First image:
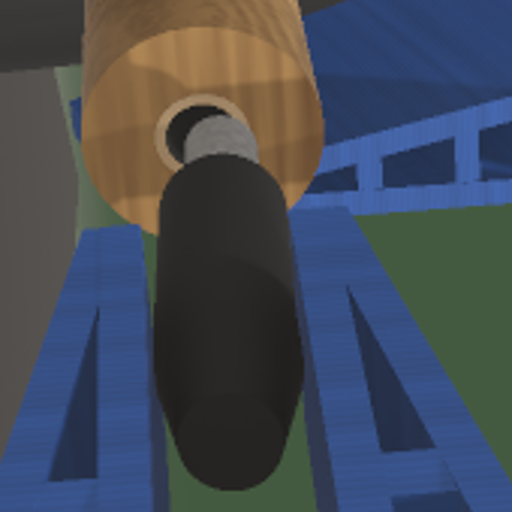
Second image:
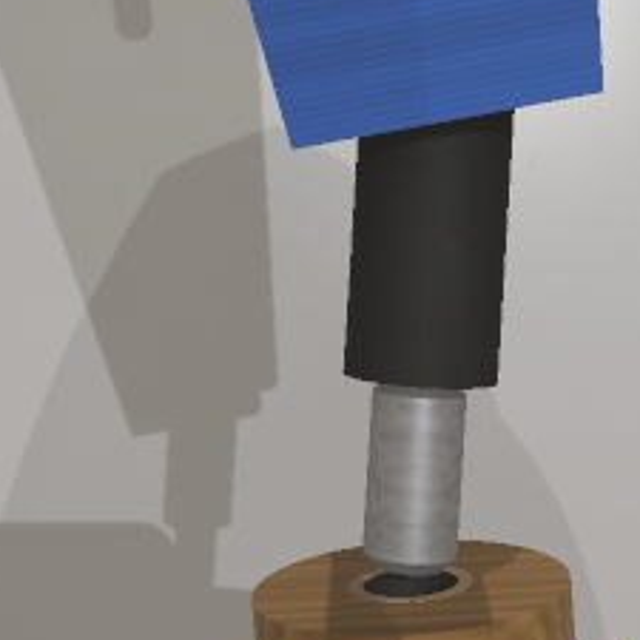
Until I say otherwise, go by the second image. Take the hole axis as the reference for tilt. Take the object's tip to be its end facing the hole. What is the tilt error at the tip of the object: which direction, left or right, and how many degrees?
Left, 8°

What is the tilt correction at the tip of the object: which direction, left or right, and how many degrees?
Right, 8°

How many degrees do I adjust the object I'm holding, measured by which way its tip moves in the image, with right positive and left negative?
8°

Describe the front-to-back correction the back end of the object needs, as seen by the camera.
Leaning toward the camera

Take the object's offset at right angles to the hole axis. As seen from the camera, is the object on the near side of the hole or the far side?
near
